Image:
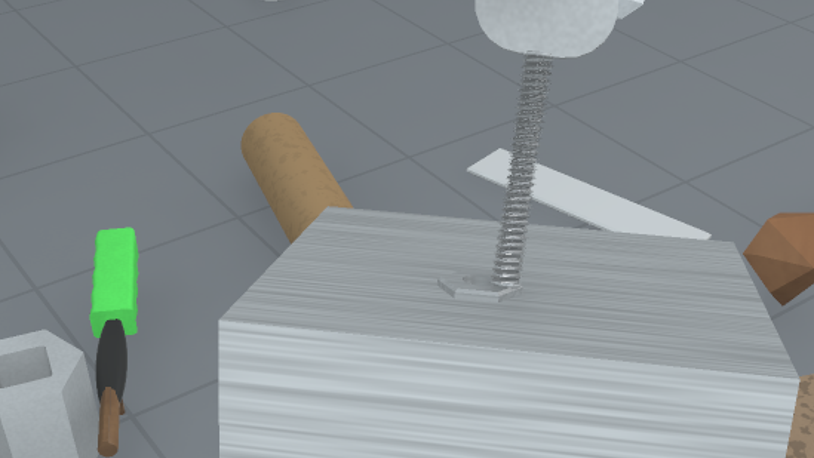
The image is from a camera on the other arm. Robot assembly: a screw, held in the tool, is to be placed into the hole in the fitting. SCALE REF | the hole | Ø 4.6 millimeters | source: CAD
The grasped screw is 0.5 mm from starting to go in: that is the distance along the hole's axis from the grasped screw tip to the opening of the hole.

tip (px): (505, 285)
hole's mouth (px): (480, 280)
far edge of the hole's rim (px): (481, 275)
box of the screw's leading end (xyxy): [489, 282, 520, 288]
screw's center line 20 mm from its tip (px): (529, 122)
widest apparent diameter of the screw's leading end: 31 px
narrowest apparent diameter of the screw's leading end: 4 px
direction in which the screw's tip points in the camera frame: [-0.13, 0.98, 0.18]
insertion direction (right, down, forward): [-0.06, 0.94, 0.35]
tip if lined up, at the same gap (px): (480, 276)
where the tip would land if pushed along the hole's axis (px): (504, 289)
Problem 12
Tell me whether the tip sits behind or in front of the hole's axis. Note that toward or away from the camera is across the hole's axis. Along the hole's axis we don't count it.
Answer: in front
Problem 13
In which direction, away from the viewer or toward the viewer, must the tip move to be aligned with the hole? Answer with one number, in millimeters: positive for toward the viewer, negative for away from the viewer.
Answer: -2.9
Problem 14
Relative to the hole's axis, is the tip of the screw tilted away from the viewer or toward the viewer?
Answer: toward
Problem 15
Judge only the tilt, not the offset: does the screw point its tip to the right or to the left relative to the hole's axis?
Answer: left
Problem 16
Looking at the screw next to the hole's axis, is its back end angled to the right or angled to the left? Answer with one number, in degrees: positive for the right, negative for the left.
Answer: 4
